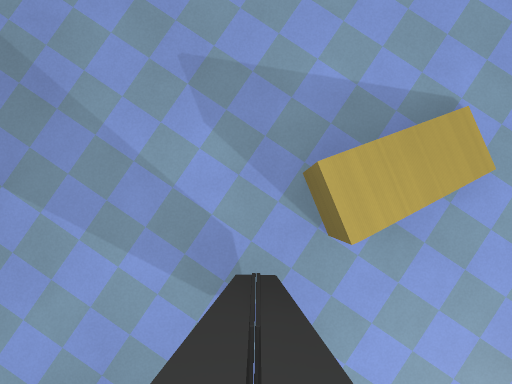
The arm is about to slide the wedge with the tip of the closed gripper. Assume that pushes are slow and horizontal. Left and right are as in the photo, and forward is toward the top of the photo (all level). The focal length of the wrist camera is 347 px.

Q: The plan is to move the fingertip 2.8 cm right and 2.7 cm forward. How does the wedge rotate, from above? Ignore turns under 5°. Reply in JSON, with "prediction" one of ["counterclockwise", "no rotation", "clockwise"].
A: {"prediction": "no rotation"}
